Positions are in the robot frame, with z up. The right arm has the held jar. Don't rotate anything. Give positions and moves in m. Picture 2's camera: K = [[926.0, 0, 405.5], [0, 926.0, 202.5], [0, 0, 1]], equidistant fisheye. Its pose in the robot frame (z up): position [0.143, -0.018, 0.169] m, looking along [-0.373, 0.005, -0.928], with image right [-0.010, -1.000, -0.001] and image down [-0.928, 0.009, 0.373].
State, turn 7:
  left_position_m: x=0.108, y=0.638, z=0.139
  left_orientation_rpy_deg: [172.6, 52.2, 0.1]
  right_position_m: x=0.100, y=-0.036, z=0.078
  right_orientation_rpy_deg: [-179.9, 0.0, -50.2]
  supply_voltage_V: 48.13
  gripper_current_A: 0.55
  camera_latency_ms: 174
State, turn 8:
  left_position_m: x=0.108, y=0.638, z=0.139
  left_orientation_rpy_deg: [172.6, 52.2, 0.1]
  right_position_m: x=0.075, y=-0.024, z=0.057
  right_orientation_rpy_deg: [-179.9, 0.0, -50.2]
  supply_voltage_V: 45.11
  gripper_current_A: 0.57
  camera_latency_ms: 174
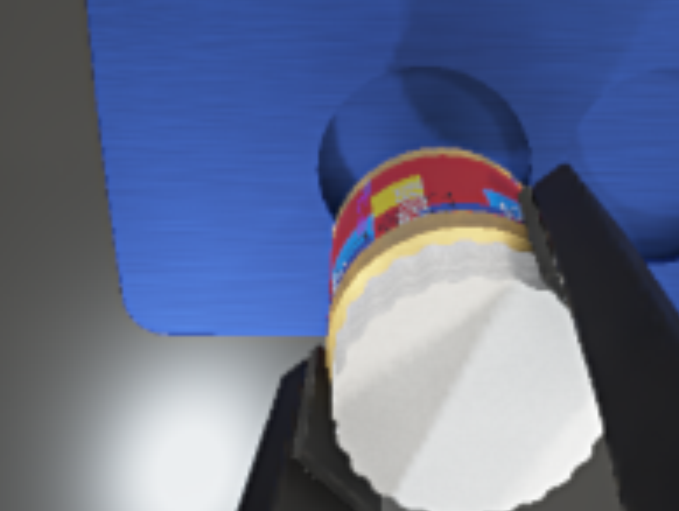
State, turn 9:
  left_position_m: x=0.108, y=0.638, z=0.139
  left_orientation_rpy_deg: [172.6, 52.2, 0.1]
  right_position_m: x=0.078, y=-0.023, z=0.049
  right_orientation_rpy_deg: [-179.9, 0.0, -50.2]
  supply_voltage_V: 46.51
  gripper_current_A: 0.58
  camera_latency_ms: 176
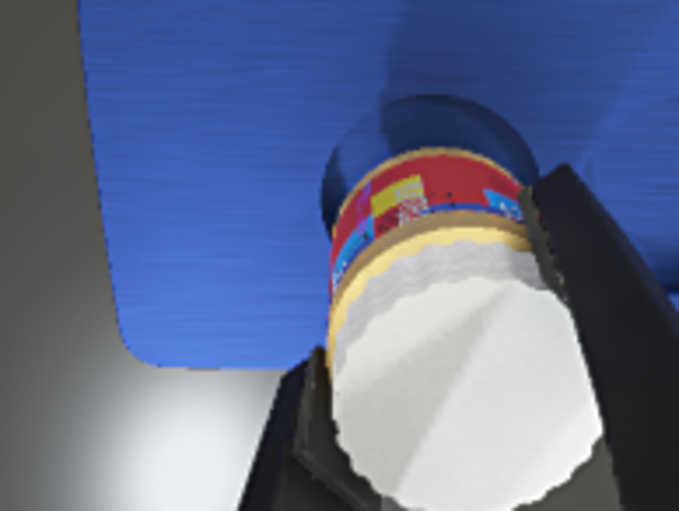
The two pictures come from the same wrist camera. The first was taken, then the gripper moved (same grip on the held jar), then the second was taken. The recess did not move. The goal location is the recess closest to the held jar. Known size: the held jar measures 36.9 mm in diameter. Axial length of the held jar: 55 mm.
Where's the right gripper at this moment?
x=0.078, y=-0.023, z=0.049
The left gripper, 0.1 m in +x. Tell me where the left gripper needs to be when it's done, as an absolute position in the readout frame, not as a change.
x=0.208, y=0.638, z=0.139
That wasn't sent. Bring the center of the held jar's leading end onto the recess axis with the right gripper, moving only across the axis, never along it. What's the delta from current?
x=0.005, y=0.001, z=0.000
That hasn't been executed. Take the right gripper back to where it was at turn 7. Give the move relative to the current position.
x=0.022, y=-0.013, z=0.029
